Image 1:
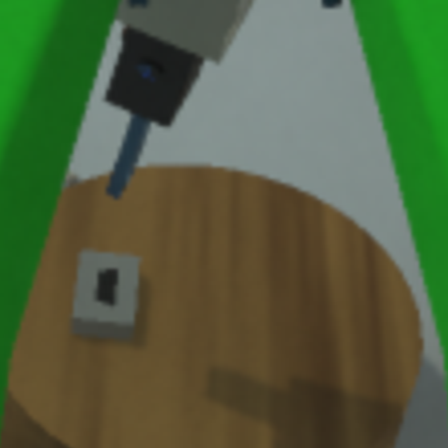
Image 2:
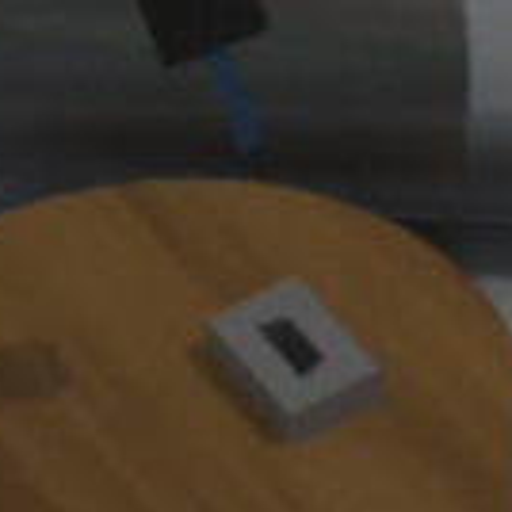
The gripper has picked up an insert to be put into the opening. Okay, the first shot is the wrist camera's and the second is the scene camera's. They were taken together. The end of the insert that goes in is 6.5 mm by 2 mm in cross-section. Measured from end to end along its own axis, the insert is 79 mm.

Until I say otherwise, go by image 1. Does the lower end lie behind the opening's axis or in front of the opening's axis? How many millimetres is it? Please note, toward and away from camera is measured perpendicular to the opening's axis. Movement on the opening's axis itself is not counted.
In front, 2.8 mm
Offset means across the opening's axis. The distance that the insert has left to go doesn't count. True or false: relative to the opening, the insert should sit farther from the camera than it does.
True
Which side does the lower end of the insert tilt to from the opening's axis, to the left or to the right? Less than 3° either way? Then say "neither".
Left
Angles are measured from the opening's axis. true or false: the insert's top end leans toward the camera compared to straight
false
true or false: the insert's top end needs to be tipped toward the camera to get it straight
true
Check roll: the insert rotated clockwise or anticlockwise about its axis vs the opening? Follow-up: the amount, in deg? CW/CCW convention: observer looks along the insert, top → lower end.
Clockwise, 15°
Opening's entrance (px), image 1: (106, 286)
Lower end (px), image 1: (118, 185)
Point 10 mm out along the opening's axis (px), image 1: (112, 237)
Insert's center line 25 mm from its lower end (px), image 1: (172, 31)
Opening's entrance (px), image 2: (292, 344)
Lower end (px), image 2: (241, 121)
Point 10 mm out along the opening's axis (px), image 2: (279, 255)
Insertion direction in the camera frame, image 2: [0.07, 0.58, 0.81]
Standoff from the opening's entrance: 22.4 mm
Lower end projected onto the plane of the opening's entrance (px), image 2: (273, 325)
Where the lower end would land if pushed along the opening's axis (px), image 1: (106, 300)
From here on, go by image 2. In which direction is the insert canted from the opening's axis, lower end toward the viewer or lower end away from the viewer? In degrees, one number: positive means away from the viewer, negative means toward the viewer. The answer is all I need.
8
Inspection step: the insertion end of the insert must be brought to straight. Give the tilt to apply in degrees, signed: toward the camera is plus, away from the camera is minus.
8°
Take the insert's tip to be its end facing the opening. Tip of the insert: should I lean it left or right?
Left.
